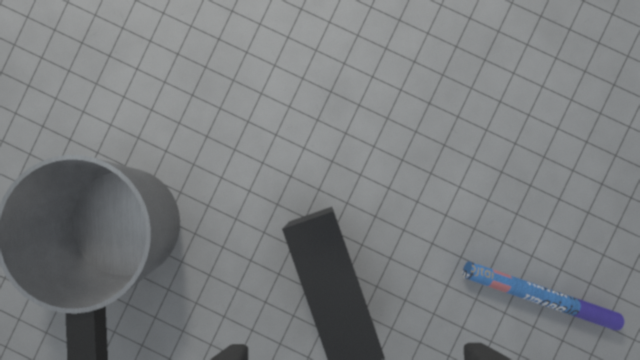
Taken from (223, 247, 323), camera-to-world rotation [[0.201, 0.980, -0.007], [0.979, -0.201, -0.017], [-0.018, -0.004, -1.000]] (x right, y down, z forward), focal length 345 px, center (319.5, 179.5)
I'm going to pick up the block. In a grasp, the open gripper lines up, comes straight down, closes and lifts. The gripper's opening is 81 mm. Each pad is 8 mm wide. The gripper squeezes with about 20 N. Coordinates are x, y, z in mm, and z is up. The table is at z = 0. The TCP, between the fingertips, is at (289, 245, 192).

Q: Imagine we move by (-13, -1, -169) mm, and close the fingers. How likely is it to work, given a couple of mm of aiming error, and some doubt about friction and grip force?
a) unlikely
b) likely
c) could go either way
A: b

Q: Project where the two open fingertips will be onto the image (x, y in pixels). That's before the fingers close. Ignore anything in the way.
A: (288, 241) and (381, 240)

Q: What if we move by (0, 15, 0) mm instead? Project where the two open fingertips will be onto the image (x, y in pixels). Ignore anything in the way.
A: (287, 346) and (503, 344)

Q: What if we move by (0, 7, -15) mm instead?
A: (272, 333) and (466, 331)

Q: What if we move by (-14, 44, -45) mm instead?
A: (346, 265) and (507, 263)

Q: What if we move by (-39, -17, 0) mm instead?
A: (183, 262) and (397, 260)
